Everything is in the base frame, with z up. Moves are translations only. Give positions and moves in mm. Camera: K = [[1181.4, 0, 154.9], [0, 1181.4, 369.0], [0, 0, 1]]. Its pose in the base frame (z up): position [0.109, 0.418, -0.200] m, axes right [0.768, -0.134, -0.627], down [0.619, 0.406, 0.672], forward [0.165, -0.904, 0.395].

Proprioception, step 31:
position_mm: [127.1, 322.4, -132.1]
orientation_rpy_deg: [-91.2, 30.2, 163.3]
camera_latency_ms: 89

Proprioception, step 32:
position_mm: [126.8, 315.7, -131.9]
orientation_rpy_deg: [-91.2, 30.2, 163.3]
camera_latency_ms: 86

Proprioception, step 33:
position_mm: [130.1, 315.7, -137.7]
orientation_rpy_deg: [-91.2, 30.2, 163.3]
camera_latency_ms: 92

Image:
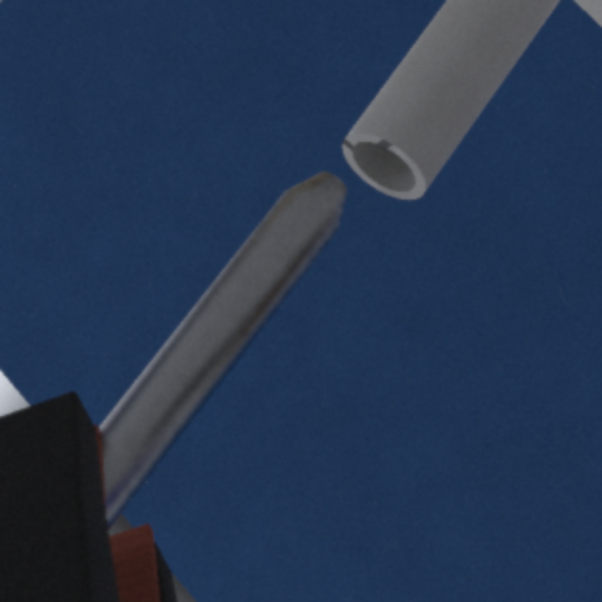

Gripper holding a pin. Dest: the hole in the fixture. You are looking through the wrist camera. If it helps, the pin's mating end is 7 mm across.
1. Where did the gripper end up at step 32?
[126.8, 315.7, -131.9]
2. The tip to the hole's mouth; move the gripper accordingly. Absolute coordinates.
[133.4, 312.8, -141.8]
